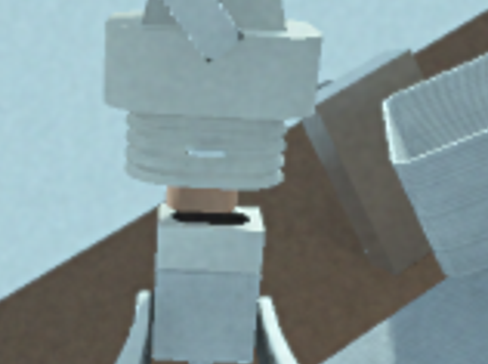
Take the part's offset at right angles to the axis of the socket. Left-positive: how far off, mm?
2.5 mm
